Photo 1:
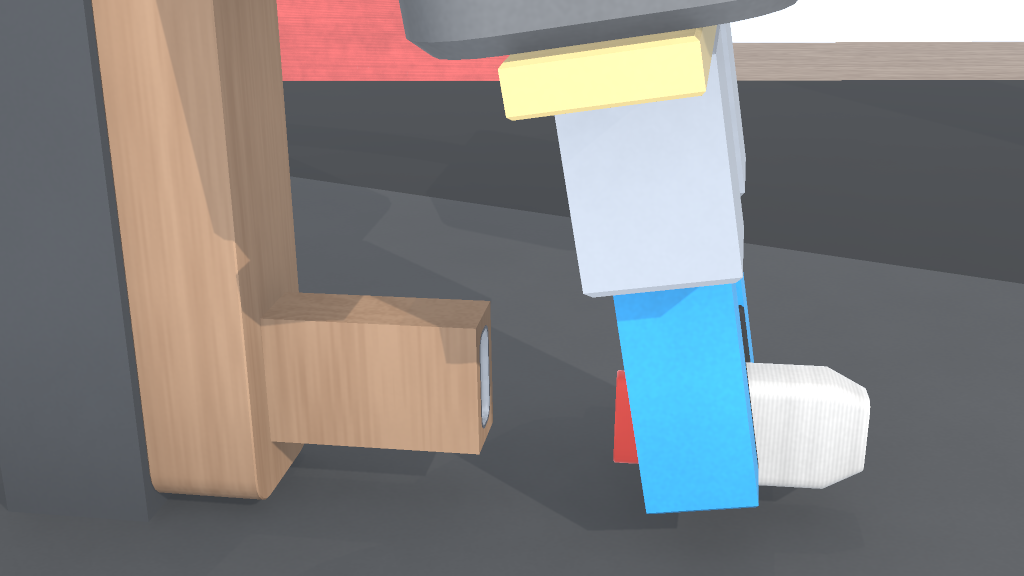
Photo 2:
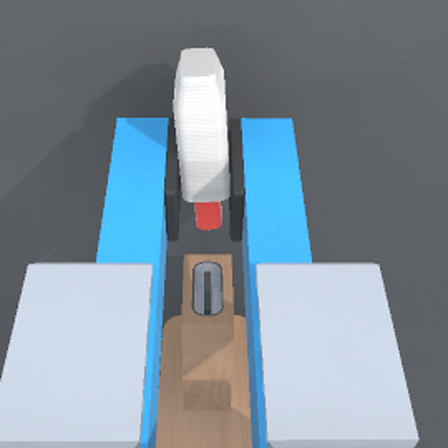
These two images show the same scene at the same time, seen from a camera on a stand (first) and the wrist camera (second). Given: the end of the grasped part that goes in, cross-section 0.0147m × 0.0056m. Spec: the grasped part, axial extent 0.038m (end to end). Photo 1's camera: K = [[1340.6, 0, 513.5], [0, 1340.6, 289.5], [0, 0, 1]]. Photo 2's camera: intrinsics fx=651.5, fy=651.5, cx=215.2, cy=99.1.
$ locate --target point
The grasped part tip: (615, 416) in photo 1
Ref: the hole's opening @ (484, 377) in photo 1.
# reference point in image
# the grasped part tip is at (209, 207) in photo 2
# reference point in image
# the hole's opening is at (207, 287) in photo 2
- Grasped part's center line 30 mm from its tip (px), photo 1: (809, 426)

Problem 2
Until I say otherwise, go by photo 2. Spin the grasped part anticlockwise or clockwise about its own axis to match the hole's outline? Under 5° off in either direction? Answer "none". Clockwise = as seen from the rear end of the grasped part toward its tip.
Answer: none
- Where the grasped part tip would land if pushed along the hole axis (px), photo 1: (485, 409)
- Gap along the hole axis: 20.7 mm

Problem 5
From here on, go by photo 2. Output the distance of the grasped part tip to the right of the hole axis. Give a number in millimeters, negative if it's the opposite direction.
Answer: +0.2

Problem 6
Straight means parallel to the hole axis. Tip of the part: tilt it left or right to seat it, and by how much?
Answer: Left by 3.8°

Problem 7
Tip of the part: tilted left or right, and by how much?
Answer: Right by 3.8°
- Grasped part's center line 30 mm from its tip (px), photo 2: (200, 96)
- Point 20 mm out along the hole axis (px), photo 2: (208, 227)

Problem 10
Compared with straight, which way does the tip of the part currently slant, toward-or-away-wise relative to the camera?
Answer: Toward the camera
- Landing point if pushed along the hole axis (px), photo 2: (208, 270)
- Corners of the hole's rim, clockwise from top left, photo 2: (194, 263), (220, 263), (221, 314), (193, 314)

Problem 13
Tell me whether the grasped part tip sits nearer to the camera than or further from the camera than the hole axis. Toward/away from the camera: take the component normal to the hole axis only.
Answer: Further

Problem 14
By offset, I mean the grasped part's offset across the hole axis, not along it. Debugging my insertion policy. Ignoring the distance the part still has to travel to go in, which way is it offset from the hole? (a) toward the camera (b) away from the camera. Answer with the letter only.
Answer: b

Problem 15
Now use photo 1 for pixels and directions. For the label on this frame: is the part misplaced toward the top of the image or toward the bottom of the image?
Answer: Bottom

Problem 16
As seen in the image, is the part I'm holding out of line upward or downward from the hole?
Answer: downward
